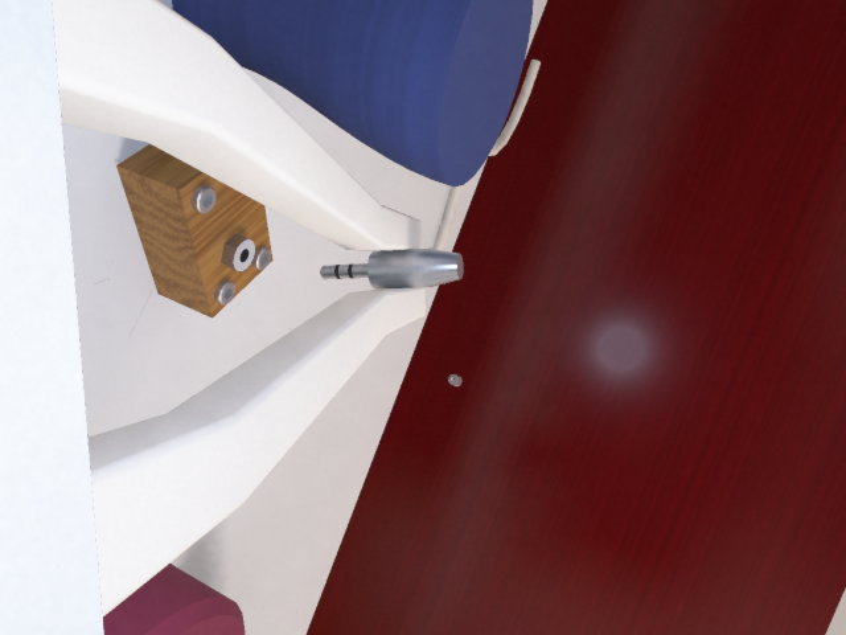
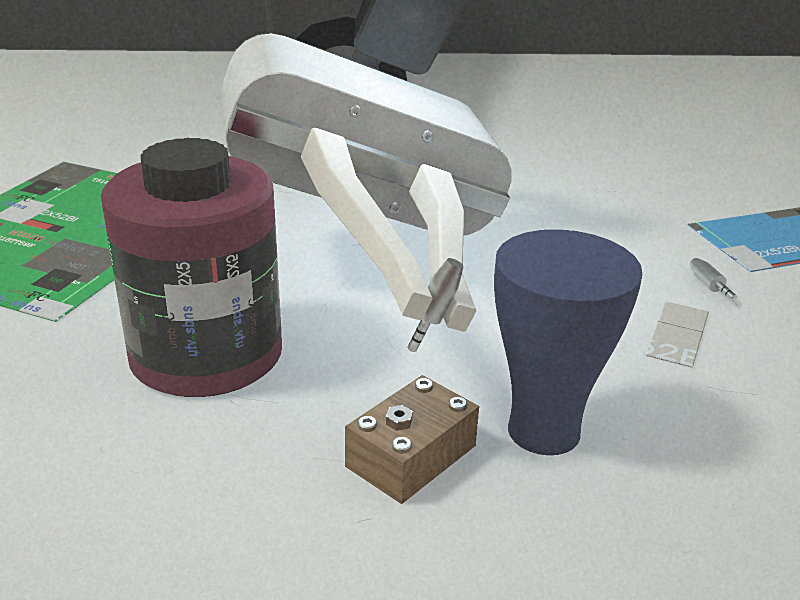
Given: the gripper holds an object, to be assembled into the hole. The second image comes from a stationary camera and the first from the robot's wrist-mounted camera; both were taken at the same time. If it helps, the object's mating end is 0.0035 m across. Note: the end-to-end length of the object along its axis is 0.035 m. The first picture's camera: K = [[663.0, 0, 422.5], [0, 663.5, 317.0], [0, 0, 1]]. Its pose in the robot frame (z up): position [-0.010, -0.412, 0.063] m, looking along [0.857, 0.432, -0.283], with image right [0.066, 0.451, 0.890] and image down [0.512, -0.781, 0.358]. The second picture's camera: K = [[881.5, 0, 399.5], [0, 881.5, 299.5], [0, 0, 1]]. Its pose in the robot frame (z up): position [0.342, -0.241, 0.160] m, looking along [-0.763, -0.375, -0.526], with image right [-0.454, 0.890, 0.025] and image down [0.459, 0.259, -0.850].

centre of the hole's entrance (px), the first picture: (244, 255)
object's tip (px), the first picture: (322, 272)
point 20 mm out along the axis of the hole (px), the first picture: (308, 281)
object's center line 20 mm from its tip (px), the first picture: (398, 269)
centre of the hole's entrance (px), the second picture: (399, 413)
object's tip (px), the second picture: (411, 349)
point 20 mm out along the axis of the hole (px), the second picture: (400, 366)
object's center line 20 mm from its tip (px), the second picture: (436, 301)
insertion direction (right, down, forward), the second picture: [-0.03, 0.85, 0.53]
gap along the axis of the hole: 24 mm
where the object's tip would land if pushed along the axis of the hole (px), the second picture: (409, 406)
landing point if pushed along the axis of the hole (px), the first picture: (241, 240)
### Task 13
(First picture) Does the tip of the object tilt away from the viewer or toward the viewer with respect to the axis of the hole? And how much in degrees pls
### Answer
4° away
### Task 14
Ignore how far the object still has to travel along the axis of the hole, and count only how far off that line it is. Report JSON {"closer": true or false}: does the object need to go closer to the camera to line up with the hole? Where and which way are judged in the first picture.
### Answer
{"closer": false}
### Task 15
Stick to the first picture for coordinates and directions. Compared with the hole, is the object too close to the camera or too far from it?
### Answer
Too close
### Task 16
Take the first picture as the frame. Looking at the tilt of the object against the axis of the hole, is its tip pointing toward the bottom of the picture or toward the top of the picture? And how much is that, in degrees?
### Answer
22° down
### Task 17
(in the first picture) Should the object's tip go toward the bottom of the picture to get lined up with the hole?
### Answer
yes
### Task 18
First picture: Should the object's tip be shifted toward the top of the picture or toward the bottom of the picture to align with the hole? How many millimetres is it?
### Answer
3 mm down
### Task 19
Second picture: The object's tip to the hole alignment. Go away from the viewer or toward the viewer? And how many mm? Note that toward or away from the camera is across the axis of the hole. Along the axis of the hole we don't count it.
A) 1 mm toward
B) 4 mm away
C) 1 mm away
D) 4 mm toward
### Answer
D
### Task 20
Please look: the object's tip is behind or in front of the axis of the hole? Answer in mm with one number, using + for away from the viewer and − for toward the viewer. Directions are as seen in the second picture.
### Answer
4
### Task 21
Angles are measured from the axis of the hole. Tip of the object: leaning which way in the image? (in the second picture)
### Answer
Left
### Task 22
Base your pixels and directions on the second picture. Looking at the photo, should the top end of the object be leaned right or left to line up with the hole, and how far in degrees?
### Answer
Left, 22°
